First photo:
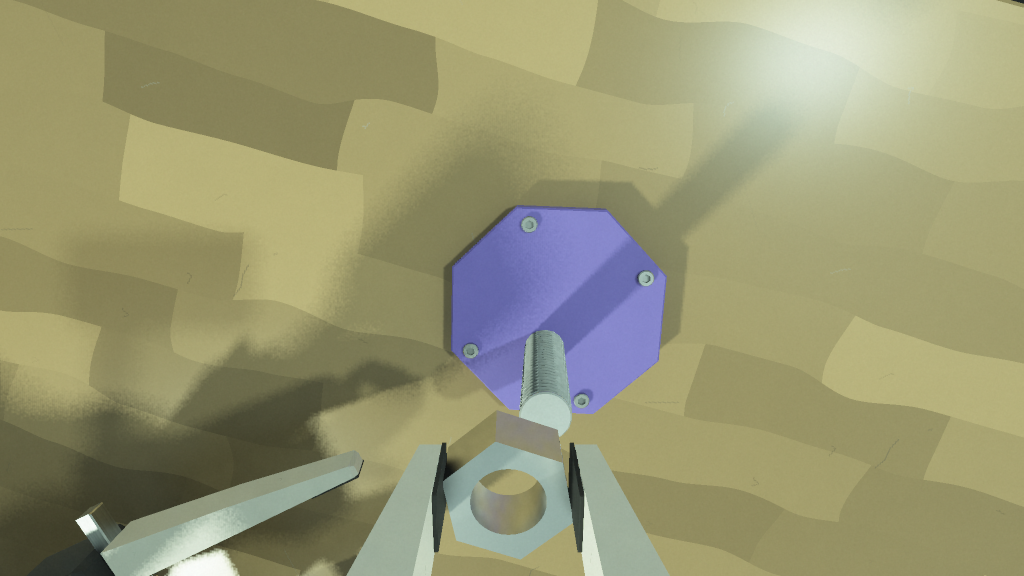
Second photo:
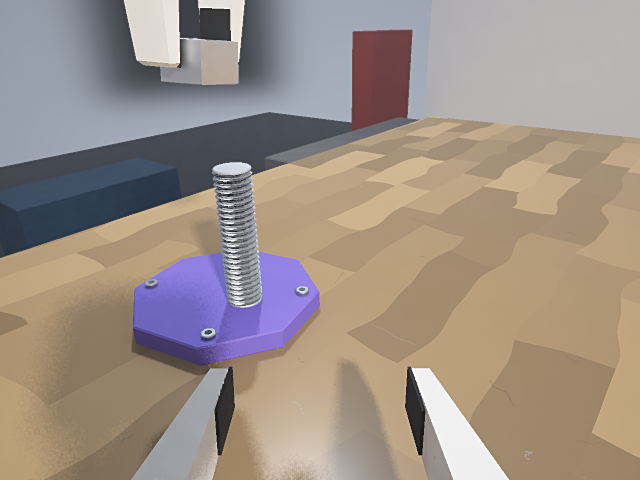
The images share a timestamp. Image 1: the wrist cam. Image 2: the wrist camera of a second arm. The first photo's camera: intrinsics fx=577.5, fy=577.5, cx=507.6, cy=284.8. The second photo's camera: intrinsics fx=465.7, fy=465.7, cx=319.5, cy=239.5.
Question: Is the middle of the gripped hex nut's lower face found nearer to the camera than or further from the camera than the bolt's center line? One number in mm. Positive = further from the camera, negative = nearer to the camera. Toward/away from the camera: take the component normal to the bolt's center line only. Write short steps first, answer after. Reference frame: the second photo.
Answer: The second photo: leading end at [199, 80], bolt at [231, 167]
The first photo: leading end at [508, 465], bolt at [545, 417]
Let g be the gap along the axis, d the offset away from the second photo's camera, and s the offset to the right in the second photo
s ≈ -8.3 mm
In the second photo it looks 31.0 mm out along the axis: 0.96 g + 0.27 d + 0.01 s = 31.0
In the first photo it looks -8.9 mm across the axis (right is positive): 0.82 d + 0.57 s = -8.9
Solving: g = 33.8 mm, d = -5.1 mm
Answer: -5.1
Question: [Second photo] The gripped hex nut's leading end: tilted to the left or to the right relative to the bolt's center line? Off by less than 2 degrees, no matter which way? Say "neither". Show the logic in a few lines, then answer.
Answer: Leading end at [199, 80]
10 mm back along its center line: [198, 50]
If it were straight, that would be at [195, 50]
The difference has a component of 2.4 px to the right
At about 2.96 px/mm, that's 2.4 / 2.96 = 0.8 mm
Its back end leans asin(0.8 / 10) = 5° that way, so its leading end points to the left
Answer: left
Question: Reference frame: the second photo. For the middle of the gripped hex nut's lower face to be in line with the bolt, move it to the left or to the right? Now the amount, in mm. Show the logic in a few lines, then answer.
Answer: Leading end at [199, 80], bolt at [231, 167]
Gap along the axis ≈ 33.6 mm
Pushed straight on, it lands at [210, 172]
Its miss has a component of 21.5 px to the left
Scale that way ≈ 2.6 px/mm
Offset = 21.5 / 2.6 = 8.3 mm
Answer: right, 8.3 mm
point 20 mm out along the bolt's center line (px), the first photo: [546, 451]
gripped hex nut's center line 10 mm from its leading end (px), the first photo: [508, 491]
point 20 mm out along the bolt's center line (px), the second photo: [226, 116]
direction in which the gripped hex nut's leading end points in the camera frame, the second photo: [-0.06, 0.92, 0.40]
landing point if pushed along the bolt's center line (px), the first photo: [514, 404]
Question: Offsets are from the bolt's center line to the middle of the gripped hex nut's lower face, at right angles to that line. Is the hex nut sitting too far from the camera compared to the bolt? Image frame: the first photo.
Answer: No
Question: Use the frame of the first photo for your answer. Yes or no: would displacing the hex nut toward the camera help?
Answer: No
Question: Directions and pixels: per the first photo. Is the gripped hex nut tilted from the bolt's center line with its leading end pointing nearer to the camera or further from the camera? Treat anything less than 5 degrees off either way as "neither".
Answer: neither
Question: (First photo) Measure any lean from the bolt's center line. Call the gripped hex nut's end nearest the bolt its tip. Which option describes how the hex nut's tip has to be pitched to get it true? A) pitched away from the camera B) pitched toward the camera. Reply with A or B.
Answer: A
